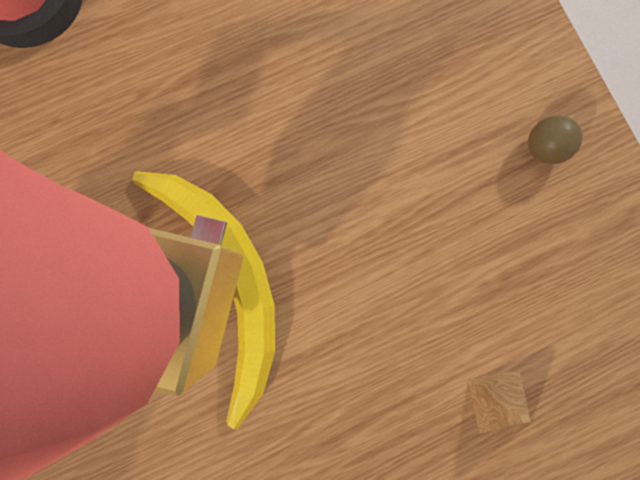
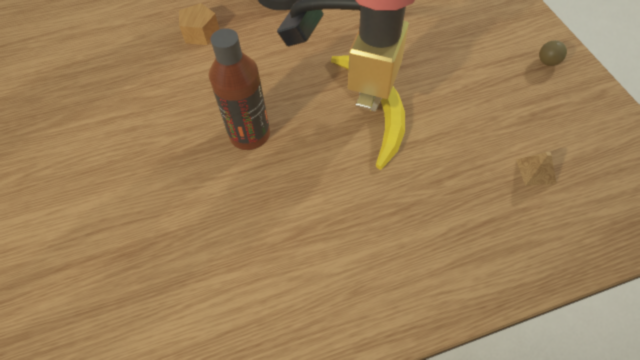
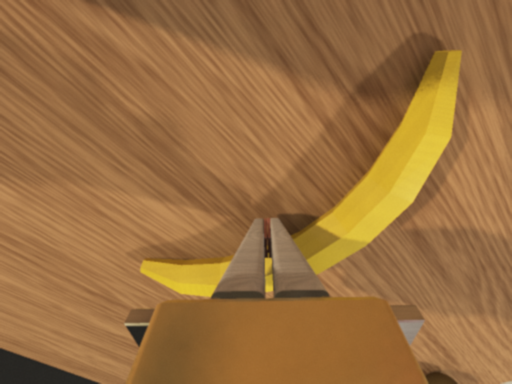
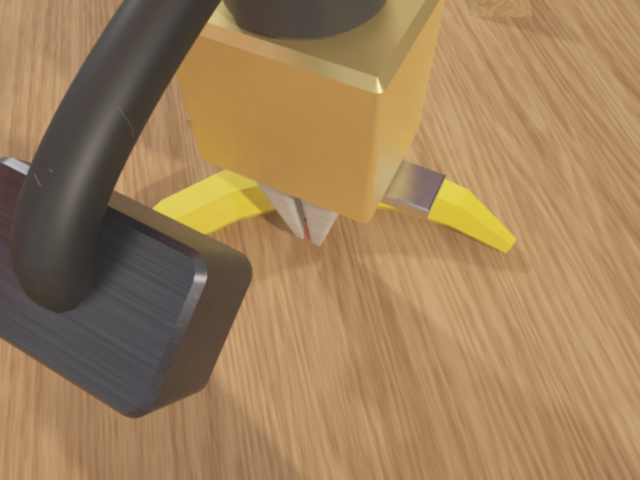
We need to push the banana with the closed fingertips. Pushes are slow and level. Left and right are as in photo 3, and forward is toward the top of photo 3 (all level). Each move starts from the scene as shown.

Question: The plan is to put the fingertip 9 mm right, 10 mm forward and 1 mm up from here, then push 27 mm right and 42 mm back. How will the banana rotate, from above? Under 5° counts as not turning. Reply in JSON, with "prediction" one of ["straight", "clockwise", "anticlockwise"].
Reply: {"prediction": "clockwise"}

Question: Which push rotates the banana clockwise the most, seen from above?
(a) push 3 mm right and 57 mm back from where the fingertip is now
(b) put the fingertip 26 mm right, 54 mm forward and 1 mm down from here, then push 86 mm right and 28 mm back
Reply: (b)

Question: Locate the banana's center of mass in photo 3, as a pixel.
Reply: [296, 238]

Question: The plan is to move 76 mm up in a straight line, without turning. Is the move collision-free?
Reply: Yes

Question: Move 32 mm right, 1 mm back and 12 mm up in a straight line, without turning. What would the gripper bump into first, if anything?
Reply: The banana

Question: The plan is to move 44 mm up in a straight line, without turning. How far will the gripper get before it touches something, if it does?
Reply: All the way

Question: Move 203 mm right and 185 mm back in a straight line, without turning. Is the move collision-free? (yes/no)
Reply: no
